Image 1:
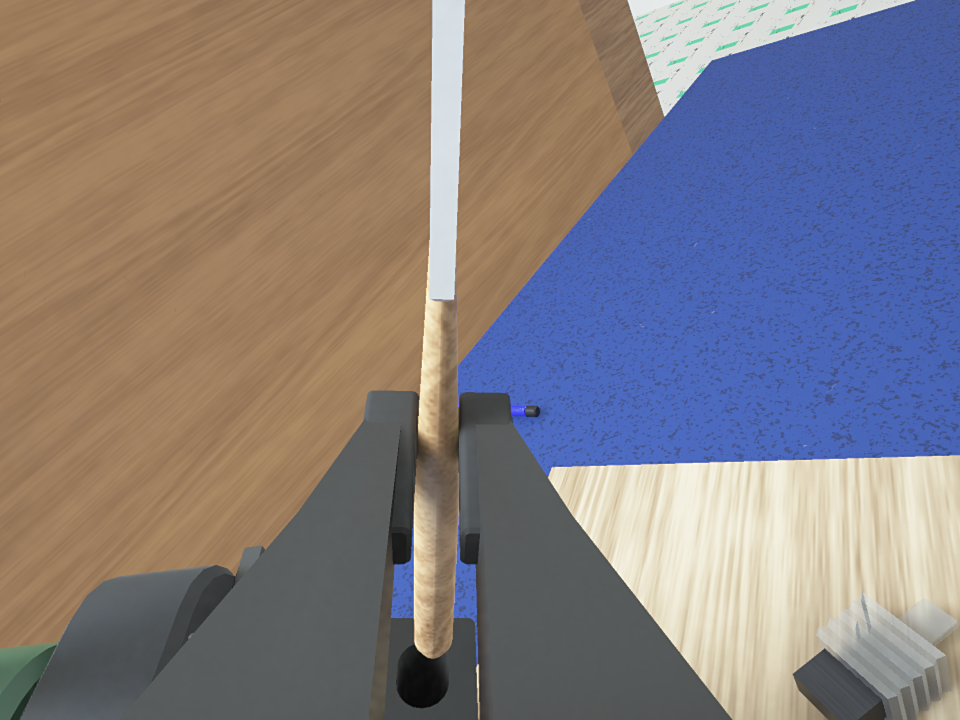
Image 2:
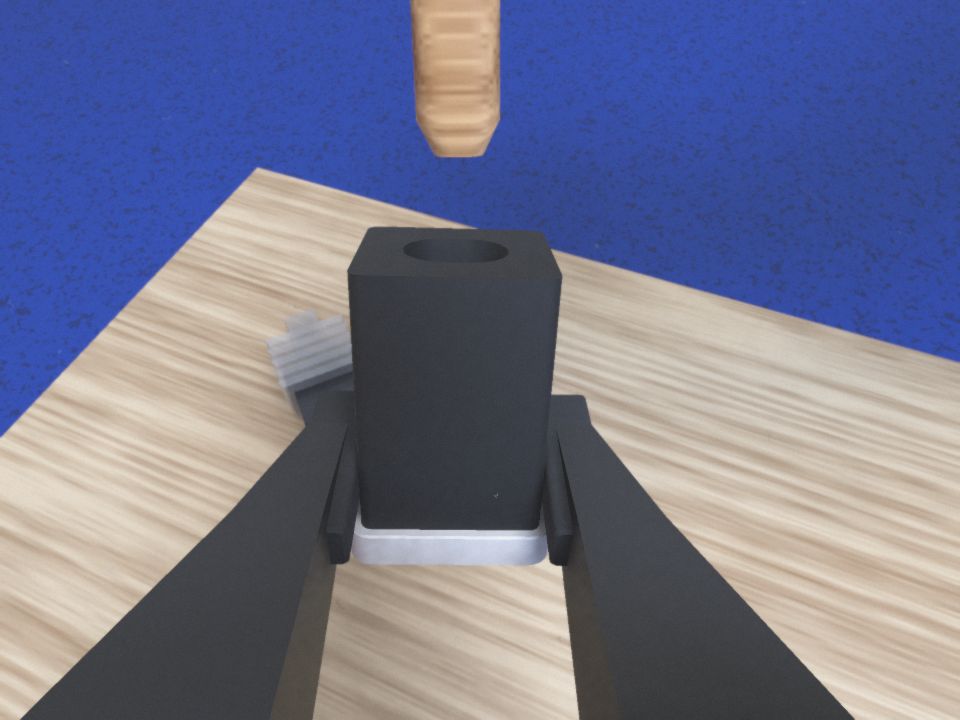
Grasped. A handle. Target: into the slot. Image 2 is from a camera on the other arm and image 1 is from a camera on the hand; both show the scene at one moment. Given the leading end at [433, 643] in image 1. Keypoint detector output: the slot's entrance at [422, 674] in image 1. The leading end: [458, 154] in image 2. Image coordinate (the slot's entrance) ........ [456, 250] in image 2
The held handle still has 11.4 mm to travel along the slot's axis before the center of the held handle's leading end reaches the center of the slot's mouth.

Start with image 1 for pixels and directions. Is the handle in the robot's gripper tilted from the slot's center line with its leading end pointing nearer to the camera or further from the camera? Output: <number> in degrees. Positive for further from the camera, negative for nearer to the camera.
-3
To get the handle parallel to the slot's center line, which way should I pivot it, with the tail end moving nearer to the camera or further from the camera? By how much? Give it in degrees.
Nearer, 3°
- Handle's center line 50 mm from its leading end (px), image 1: [437, 445]
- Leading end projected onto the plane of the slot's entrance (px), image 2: [457, 245]
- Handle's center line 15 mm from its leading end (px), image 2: [455, 15]
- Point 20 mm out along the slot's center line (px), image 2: [459, 79]
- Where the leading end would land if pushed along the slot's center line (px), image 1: [432, 674]
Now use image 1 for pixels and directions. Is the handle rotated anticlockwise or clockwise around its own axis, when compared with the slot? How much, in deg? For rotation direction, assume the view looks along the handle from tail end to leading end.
0°
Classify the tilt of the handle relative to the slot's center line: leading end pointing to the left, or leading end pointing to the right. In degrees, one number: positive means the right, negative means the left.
0
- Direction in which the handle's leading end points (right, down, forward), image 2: [0.01, 0.90, 0.43]
